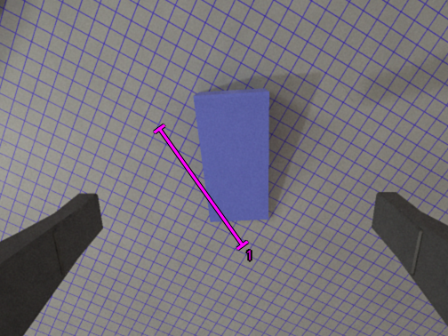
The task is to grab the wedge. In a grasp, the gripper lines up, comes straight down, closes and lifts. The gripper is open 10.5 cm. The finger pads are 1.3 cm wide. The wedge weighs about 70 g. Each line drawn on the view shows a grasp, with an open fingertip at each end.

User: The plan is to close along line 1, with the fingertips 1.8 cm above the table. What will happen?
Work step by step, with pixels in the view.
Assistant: Open fingertips: (159, 128) and (242, 245)
Way in: clear.
Between the pads: nothing. They close 0.3 cm short of it.
Answer: The fingers miss it, and close on air.
